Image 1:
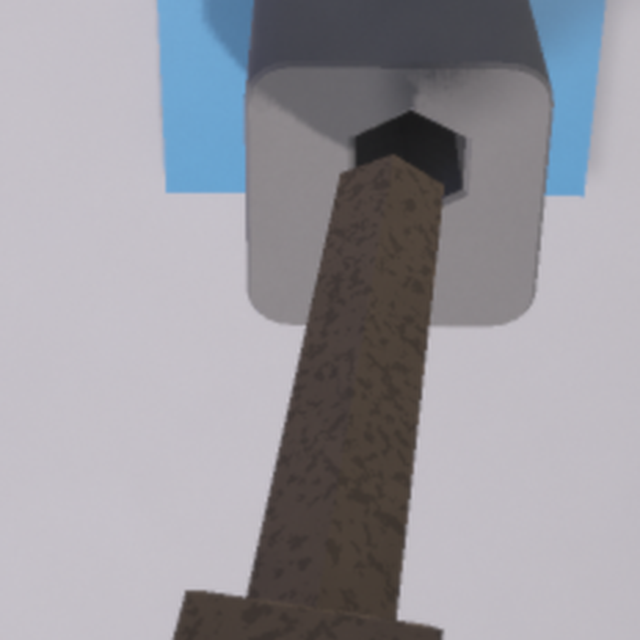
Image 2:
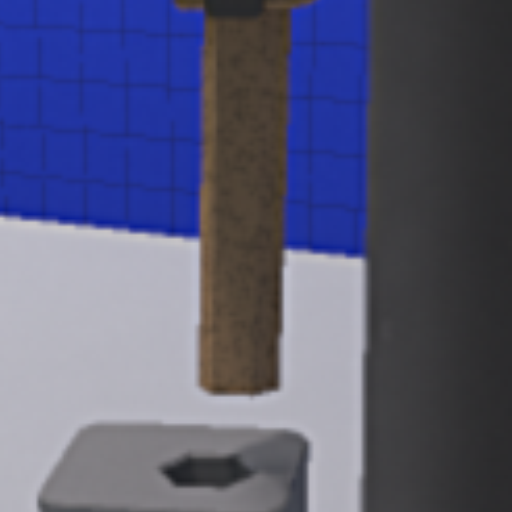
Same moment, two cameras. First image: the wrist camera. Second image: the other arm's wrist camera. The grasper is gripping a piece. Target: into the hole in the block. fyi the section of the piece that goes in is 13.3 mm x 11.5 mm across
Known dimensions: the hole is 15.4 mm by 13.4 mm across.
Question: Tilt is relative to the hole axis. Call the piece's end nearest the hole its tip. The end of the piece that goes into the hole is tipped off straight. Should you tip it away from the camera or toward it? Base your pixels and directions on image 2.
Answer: away
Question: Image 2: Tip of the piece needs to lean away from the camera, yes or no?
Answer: Yes
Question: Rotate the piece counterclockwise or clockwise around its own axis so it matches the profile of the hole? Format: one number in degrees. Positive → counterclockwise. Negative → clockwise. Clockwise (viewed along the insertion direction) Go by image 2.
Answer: 1
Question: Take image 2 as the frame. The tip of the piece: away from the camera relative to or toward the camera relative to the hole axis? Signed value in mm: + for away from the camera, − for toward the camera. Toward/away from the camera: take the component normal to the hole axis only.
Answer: 2.2
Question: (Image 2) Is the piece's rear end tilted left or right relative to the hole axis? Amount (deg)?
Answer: Right, 1°
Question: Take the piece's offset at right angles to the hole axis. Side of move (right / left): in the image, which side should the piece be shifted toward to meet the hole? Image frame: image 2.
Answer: Left
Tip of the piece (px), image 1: (390, 203)
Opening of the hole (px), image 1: (409, 166)
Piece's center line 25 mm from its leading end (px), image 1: (363, 367)
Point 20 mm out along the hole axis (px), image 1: (419, 278)
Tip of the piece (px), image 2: (238, 388)
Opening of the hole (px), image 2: (207, 469)
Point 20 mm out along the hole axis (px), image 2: (207, 350)
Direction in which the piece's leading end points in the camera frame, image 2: [0.03, 0.93, 0.36]
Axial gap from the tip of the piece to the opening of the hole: 12.9 mm
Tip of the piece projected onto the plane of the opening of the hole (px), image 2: (238, 464)
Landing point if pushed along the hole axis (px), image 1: (385, 135)
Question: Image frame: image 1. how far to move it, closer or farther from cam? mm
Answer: farther, 4.8 mm
